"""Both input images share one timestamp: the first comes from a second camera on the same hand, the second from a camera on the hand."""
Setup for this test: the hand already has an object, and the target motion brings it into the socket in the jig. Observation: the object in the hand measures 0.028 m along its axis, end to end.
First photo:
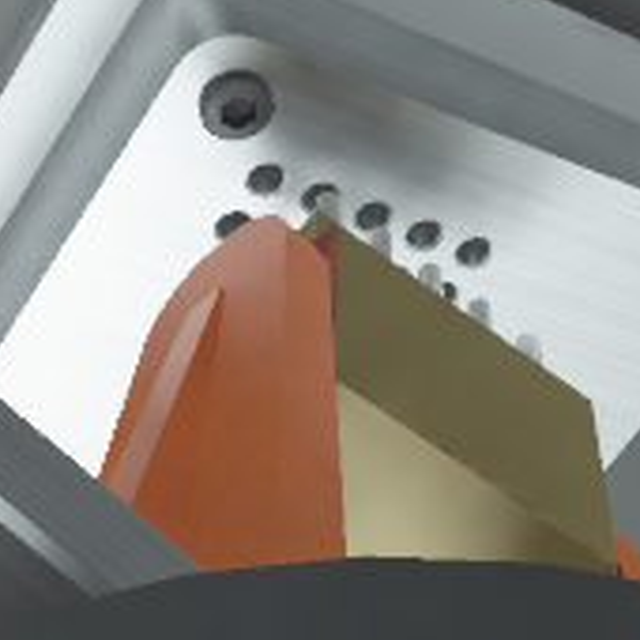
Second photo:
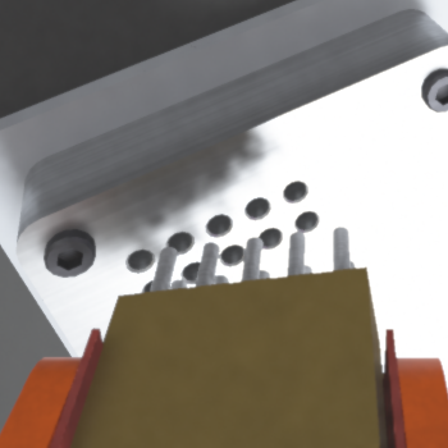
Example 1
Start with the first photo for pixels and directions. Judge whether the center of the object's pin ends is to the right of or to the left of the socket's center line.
Right
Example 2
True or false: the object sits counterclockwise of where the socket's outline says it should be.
False.
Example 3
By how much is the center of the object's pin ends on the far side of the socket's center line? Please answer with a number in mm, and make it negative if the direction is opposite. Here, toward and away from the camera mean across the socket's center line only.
+2.0
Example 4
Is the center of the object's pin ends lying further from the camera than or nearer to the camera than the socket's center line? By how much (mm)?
Further, 2.0 mm
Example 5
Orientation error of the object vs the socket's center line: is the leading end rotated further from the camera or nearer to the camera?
Further
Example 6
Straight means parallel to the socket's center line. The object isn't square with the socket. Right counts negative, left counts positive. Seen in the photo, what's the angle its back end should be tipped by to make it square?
-10.4°
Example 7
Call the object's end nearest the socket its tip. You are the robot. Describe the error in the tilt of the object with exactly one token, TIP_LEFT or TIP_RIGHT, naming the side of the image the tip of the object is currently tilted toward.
TIP_RIGHT
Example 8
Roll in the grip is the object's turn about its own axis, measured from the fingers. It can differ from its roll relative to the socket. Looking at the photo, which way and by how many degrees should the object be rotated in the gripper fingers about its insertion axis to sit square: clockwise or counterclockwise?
clockwise, 8.7°
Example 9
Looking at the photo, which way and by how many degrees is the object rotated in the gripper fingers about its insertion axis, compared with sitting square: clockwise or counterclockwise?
counterclockwise, 8.7°
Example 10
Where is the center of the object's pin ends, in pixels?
(409, 295)
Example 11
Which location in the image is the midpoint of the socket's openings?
(357, 241)
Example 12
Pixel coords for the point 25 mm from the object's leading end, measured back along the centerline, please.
(411, 493)
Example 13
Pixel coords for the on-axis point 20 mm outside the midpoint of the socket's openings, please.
(418, 416)
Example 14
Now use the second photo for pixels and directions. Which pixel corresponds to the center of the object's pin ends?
(258, 259)
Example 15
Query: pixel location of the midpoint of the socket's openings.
(226, 241)
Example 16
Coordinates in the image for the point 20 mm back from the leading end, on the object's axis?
(240, 421)
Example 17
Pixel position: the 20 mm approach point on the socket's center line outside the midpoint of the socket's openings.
(260, 370)
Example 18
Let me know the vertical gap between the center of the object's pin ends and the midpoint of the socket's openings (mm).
5.9 mm
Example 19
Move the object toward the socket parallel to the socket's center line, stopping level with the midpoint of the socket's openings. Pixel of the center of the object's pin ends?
(248, 227)
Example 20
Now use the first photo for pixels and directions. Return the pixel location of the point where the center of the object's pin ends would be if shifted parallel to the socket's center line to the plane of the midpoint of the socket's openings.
(392, 248)
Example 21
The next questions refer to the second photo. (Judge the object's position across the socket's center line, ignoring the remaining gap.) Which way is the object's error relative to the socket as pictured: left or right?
Right
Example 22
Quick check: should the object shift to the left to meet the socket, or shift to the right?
It should shift to the left.
